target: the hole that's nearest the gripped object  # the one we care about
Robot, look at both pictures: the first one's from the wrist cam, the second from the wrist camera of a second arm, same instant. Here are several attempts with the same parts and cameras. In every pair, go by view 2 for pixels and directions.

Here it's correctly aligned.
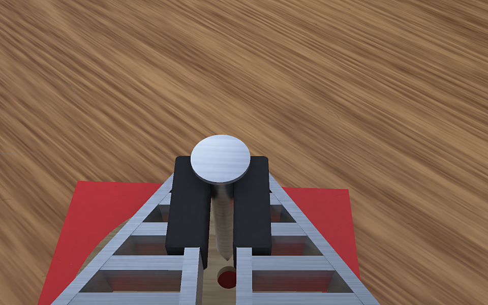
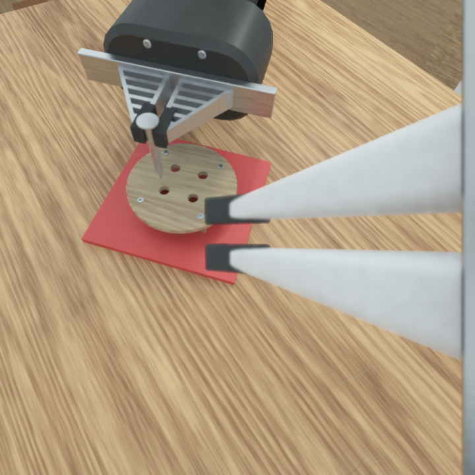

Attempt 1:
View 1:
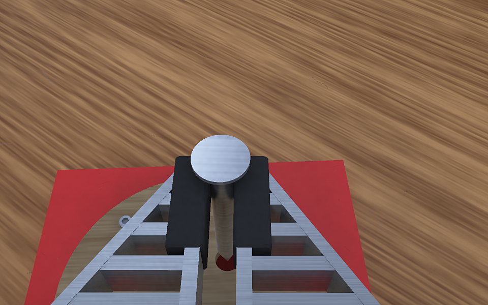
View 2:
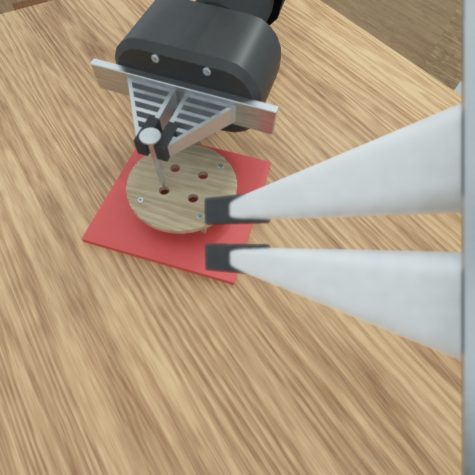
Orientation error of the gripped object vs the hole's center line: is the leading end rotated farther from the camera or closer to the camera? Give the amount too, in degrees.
Farther, 2°
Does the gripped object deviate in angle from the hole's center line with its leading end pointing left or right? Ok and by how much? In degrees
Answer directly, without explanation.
Right, 1°
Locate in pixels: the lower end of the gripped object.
(164, 186)
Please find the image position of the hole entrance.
(164, 190)
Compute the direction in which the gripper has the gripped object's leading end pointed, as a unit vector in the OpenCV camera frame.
[-0.03, 0.45, 0.89]
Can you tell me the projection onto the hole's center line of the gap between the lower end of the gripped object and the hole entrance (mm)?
2.9 mm

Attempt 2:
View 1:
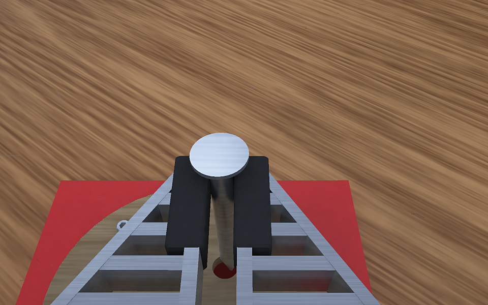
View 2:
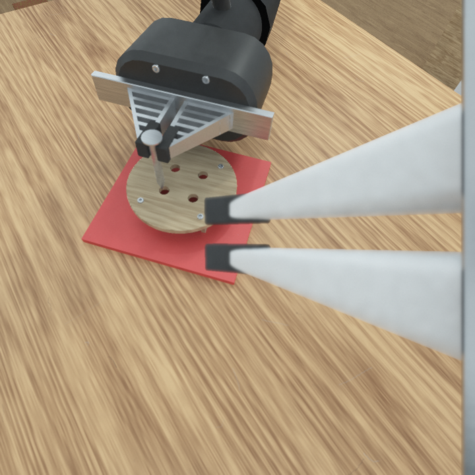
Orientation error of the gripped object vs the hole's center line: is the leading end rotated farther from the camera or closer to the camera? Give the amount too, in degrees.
Farther, 1°
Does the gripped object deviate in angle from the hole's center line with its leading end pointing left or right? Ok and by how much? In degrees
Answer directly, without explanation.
Left, 1°
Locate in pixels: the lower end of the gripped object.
(162, 188)
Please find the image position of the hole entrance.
(164, 190)
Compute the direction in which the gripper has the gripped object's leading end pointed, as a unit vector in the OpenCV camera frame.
[-0.08, 0.48, 0.87]
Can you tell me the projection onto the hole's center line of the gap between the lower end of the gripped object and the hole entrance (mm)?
0.2 mm

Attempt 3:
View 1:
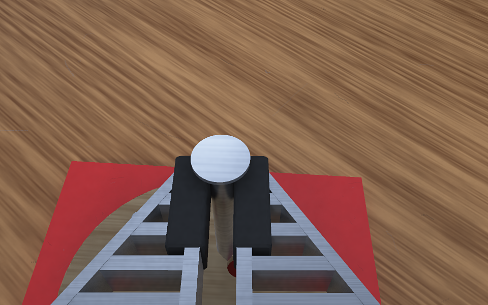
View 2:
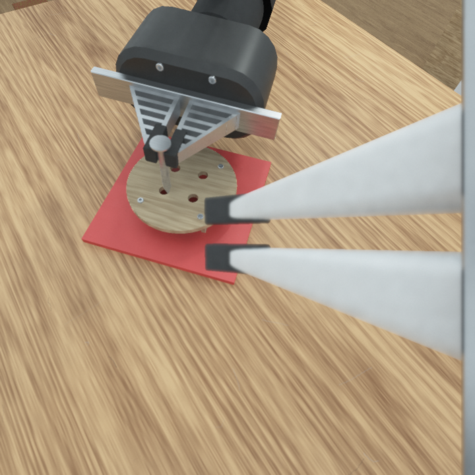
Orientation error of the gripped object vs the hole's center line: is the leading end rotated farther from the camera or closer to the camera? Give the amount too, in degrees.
Farther, 1°
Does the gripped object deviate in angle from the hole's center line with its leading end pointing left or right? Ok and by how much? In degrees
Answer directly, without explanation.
Left, 2°
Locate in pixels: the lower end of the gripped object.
(168, 193)
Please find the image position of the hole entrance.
(164, 190)
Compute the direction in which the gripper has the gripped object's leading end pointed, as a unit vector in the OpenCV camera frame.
[-0.09, 0.47, 0.88]
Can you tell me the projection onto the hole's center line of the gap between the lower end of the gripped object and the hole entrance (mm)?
0.2 mm
